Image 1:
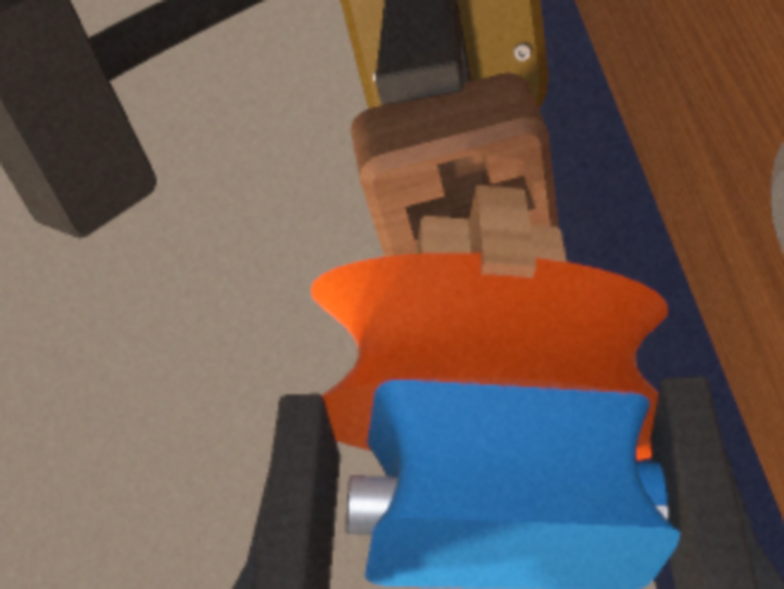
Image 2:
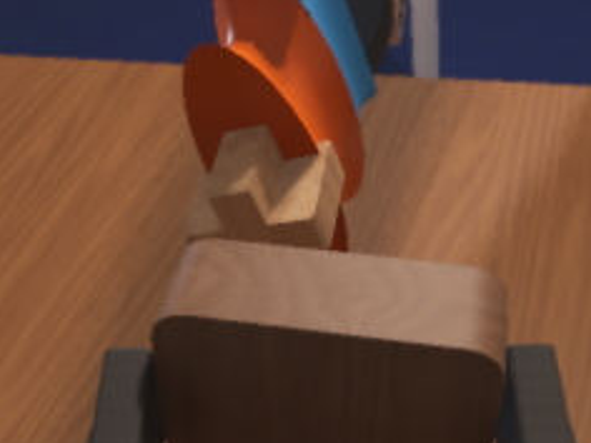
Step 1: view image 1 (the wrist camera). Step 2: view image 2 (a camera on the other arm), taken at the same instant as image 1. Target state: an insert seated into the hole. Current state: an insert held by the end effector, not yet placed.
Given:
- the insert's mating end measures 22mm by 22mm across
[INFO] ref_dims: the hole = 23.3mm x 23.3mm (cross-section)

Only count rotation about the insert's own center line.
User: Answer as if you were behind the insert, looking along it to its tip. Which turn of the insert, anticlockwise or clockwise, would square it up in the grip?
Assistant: Anticlockwise

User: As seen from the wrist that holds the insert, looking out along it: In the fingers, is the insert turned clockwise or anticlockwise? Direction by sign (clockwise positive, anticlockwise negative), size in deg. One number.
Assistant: 12

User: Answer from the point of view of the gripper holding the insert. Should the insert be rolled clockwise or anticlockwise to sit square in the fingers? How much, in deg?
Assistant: 12 degrees anticlockwise
